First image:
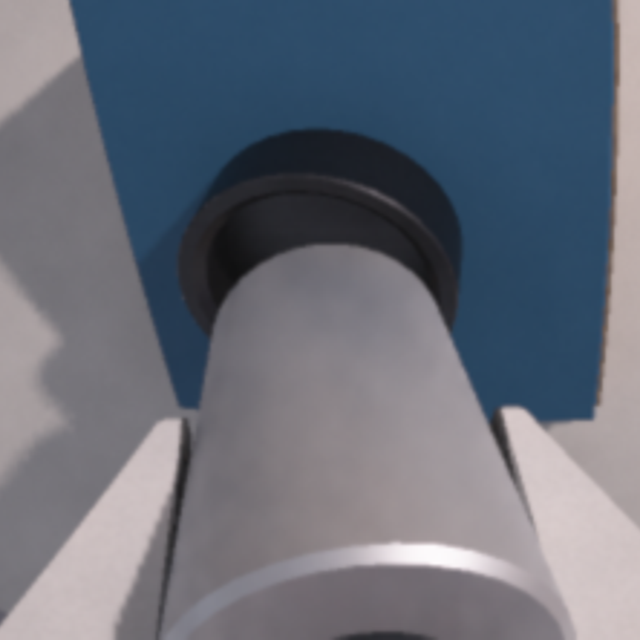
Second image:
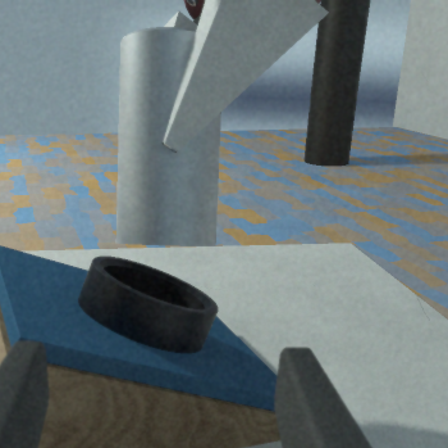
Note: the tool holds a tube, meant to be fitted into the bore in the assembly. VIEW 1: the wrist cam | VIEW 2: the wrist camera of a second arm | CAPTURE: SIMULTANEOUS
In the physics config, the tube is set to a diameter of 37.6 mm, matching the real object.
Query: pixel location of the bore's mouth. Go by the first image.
(313, 295)
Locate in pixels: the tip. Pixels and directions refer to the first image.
(328, 350)
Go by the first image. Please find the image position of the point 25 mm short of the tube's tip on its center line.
(337, 431)
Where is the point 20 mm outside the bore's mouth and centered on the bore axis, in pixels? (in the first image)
(287, 373)
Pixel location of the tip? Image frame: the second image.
(166, 244)
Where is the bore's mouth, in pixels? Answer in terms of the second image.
(156, 283)
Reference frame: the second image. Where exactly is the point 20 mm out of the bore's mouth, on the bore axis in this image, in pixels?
(176, 233)
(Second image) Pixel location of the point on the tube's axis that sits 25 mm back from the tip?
(168, 177)
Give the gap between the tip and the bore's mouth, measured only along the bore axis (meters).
0.0140
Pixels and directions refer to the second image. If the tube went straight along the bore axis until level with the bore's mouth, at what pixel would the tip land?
(152, 278)
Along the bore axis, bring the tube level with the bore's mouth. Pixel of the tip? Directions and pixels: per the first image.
(343, 297)
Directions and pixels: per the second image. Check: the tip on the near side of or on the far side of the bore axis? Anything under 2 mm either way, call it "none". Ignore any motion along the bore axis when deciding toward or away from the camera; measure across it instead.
Far side
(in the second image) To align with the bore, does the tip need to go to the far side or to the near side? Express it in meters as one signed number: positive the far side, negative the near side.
-0.0049
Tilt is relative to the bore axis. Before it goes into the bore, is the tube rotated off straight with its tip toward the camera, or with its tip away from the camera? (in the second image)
It's rotated with its tip toward the camera.
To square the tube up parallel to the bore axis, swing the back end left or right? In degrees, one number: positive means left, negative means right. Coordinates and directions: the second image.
-20.0
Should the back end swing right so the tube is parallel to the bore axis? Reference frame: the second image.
Yes
